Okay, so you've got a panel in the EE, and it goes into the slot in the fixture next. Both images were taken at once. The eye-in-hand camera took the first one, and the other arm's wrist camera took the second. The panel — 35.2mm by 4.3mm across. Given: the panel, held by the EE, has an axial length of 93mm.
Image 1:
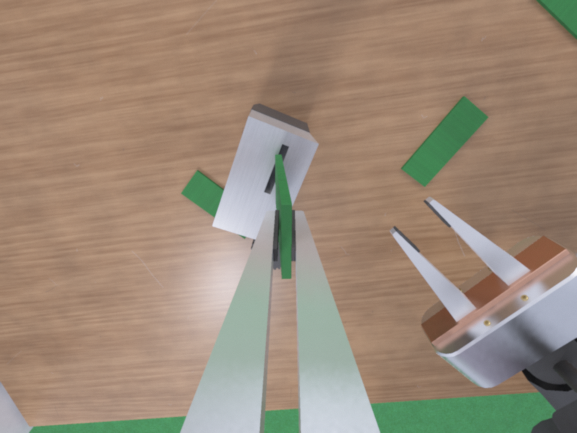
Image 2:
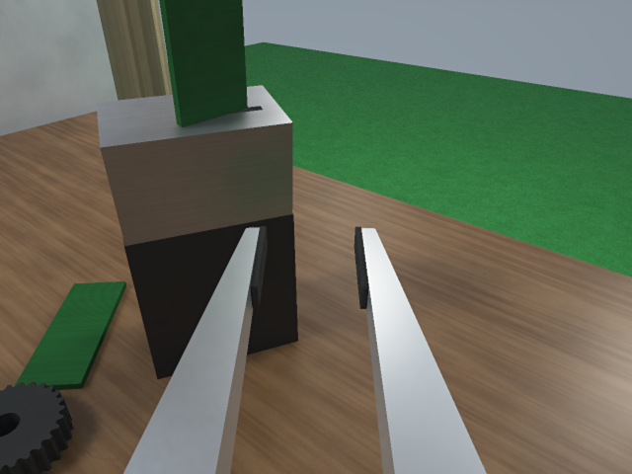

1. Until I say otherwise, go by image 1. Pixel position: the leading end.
(278, 179)
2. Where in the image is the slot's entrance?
(276, 170)
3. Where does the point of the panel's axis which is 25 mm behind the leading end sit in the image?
(279, 191)
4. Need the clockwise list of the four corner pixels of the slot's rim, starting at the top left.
(282, 143), (289, 146), (270, 194), (263, 192)
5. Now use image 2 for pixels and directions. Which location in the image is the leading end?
(213, 116)
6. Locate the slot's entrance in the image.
(224, 112)
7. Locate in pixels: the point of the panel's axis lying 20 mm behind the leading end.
(209, 72)
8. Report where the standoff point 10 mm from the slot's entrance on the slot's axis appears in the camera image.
(222, 91)
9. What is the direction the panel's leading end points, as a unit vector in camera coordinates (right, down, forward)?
[-0.04, 0.80, 0.60]
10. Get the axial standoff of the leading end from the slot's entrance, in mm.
0
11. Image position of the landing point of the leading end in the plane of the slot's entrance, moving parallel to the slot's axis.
(213, 116)
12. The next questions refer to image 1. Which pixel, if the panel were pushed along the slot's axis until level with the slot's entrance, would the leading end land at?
(278, 179)
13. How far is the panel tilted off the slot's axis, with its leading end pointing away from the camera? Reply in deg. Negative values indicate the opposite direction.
0
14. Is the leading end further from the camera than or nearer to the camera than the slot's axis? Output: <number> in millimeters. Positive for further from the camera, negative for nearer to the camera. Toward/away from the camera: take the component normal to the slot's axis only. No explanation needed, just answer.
7
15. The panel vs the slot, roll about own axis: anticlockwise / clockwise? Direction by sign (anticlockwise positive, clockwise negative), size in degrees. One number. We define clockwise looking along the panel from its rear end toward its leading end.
21
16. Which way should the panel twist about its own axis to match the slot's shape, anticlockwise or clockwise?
clockwise
